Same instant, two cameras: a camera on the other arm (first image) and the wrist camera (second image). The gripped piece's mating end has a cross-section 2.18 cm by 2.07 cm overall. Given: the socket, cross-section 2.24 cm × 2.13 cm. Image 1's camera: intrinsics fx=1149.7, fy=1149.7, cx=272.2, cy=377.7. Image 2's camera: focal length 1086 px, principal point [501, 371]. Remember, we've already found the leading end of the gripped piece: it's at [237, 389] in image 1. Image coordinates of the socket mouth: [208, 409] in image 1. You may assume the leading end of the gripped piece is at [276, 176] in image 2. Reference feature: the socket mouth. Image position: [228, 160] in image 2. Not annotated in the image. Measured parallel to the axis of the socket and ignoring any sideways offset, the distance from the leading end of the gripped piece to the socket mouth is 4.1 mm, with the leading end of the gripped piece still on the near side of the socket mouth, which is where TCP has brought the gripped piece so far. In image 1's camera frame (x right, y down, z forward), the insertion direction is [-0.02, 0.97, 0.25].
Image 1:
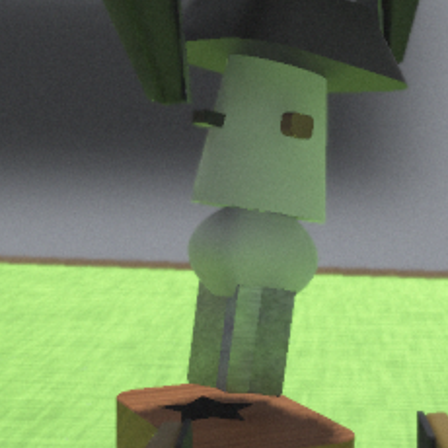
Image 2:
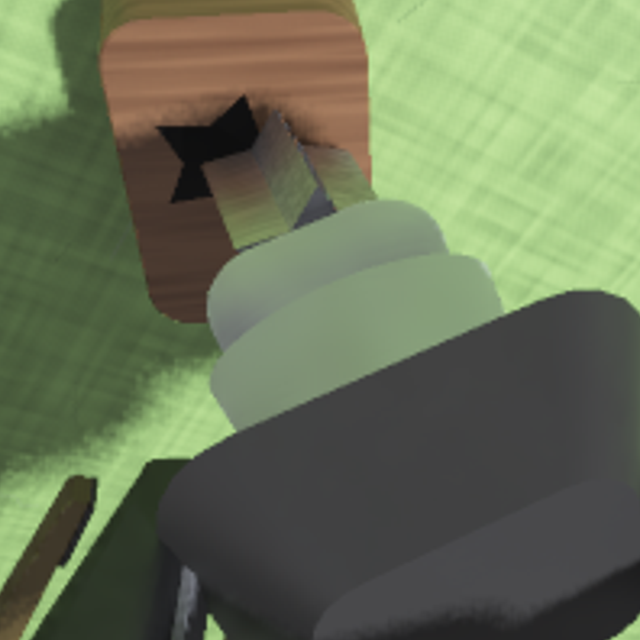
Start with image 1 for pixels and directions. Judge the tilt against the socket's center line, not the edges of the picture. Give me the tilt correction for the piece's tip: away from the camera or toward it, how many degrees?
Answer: Away from the camera, 9°
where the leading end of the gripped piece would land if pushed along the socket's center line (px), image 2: [274, 160]
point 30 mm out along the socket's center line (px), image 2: [239, 290]
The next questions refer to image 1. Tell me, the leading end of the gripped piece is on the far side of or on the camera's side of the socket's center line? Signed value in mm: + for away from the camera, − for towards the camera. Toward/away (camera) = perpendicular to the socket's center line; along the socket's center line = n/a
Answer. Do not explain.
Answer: 2.4
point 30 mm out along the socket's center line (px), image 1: [209, 275]
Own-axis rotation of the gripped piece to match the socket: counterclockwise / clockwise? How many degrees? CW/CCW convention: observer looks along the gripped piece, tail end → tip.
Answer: clockwise, 14°
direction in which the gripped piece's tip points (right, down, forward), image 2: [-0.39, -0.61, 0.69]
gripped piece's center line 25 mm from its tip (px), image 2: [321, 267]
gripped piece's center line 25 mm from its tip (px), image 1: [251, 277]
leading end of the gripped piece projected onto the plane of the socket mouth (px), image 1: [236, 406]
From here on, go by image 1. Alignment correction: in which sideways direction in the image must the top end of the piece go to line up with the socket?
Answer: Left
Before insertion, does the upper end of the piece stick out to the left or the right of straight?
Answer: right
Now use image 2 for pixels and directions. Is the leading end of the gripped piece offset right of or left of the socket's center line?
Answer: right
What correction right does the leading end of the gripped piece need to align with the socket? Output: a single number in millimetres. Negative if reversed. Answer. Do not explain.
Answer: -6.8
